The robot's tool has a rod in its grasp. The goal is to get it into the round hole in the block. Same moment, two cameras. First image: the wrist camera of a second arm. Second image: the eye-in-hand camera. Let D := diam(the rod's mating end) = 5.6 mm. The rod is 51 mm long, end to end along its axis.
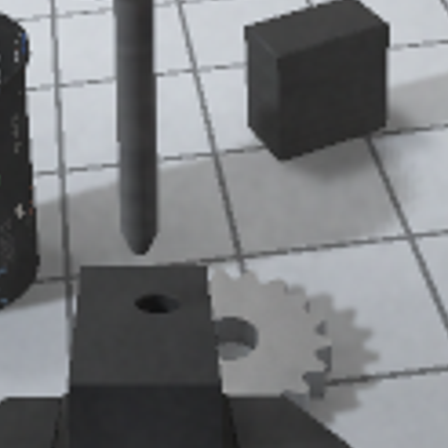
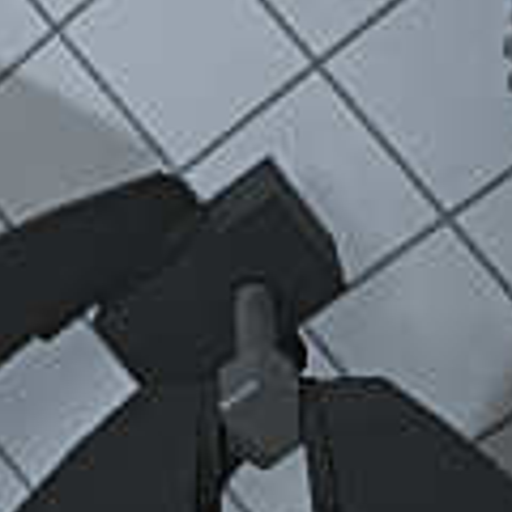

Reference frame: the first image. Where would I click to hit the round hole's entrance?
(158, 302)
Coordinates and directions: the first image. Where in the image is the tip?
(140, 252)
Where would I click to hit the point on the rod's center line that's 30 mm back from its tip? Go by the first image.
(134, 46)
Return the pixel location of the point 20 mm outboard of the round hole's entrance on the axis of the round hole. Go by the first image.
(157, 168)
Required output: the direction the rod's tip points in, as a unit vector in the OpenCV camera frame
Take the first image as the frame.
[0.03, 0.98, 0.17]
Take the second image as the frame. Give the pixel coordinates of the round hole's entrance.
(253, 299)
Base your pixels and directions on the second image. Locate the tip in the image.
(253, 294)
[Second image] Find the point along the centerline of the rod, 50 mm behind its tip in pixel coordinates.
(261, 424)
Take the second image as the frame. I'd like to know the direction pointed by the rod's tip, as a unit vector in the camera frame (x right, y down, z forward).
[0.00, -0.02, 1.00]
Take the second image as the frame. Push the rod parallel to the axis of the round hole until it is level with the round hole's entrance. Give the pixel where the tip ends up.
(252, 280)
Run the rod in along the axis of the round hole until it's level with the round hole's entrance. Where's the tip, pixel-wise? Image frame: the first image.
(140, 297)
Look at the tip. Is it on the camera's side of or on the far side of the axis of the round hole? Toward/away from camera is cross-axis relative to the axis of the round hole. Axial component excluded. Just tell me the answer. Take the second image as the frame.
Camera's side
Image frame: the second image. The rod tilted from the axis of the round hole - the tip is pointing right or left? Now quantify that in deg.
0°
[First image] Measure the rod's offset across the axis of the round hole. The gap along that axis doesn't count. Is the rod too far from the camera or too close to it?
Too far from the camera, by 1.8 mm.
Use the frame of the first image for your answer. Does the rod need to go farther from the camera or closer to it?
Closer to the camera, by 1.8 mm.
